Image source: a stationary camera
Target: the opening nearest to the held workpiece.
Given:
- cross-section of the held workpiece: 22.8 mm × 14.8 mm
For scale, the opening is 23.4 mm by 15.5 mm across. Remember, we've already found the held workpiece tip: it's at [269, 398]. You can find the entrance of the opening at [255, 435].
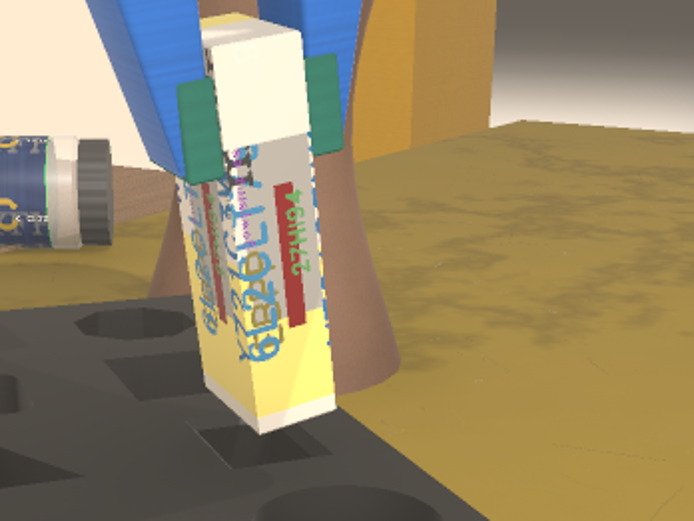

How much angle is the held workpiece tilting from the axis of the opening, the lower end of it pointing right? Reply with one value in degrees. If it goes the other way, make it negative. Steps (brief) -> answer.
Lower end at [269, 398]
50 mm back along its center line: [236, 122]
If it were straight, that would be at [269, 113]
The difference has a component of 33.5 px left
At about 6.15 px/mm, that's 33.5 / 6.15 = 5.4 mm
Its rear end leans asin(5.4 / 50) = 6° that way, so its lower end points right
Answer: 6
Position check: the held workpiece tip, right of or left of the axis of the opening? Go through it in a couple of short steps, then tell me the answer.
Lower end at [269, 398], opening at [255, 435]
Gap along the axis ≈ 9.3 mm
Pushed straight in, it lands at [269, 447]
Its miss has a component of 13.4 px right
Scale that way ≈ 5.48 px/mm
Offset = 13.4 / 5.48 = 2.4 mm
Answer: Right
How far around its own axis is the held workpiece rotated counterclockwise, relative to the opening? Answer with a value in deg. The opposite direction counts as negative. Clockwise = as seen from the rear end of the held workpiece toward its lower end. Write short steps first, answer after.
Across its lower end, its midline runs from [231, 410] to [305, 387]
Matched to the opening, that would run from [230, 409] to [307, 388]
So it's rolled about 5° counterclockwise
Answer: 5
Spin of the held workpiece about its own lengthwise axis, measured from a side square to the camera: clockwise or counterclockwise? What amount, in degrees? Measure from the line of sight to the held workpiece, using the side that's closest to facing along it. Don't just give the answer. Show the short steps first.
Across its lower end, its midline runs from [231, 410] to [305, 387]
Square to the camera, that would run from [227, 403] to [310, 393]
So it's rolled about 23° counterclockwise
Answer: Counterclockwise, 23 degrees
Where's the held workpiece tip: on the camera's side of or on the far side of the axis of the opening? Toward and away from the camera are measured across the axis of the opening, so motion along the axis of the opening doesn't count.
Camera's side
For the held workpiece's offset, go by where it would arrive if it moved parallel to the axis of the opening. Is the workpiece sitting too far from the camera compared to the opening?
No
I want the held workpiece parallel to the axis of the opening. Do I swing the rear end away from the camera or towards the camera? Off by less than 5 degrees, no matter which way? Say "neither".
Away
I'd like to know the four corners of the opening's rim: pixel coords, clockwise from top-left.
[195, 420], [271, 411], [319, 451], [237, 463]
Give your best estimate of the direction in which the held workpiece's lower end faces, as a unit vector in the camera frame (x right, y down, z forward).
[0.08, 0.89, 0.45]
